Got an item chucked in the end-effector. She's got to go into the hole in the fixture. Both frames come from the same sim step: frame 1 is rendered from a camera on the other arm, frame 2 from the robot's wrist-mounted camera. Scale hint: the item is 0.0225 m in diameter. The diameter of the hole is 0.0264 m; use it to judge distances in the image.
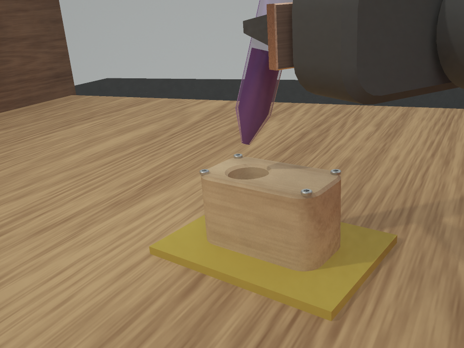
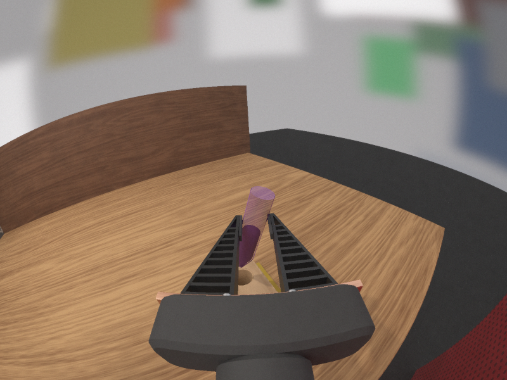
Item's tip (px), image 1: (245, 143)
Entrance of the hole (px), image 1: (248, 171)
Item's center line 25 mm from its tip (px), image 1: (254, 104)
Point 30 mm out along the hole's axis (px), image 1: (245, 125)
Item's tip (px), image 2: (240, 265)
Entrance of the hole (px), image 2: (242, 276)
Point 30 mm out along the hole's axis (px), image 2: (239, 259)
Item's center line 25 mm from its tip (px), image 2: (244, 252)
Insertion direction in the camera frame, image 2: [0.05, 0.90, 0.44]
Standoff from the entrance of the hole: 18.4 mm
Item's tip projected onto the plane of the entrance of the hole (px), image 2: (242, 275)
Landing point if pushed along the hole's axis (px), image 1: (247, 170)
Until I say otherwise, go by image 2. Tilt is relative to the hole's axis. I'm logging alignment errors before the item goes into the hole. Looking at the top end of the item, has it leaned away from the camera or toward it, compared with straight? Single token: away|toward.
toward
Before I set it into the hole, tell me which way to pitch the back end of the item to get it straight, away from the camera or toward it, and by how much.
Away from the camera by 7°
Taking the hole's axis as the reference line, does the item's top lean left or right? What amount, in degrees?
15° right
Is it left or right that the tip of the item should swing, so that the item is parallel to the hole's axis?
Right
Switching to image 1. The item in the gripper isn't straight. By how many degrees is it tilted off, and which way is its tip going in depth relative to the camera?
4°, tip toward the camera
